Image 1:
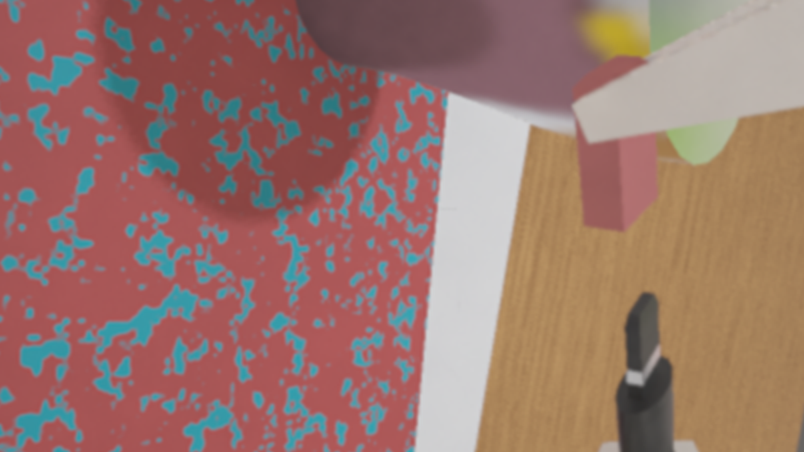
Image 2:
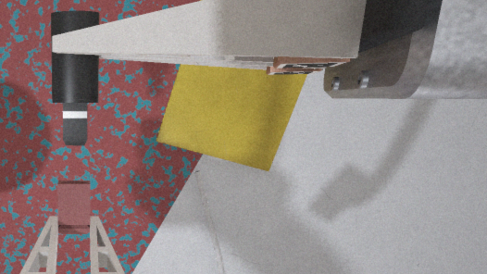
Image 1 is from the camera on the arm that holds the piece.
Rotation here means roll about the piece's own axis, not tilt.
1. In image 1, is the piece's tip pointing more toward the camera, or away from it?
Toward

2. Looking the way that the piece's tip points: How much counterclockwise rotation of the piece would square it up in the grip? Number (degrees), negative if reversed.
-19
